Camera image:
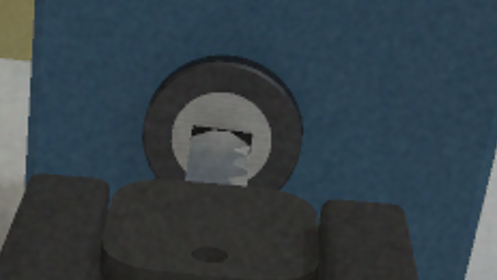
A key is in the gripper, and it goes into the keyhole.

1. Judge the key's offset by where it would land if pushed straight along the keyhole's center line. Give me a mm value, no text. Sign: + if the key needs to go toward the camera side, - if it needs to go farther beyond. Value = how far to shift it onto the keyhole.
-1
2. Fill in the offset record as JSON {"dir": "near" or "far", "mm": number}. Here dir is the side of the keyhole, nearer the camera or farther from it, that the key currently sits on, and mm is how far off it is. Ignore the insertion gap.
{"dir": "near", "mm": 1}
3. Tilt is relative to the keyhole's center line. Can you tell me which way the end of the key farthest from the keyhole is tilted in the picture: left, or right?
Right
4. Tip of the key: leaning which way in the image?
Left
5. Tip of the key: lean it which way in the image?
Right
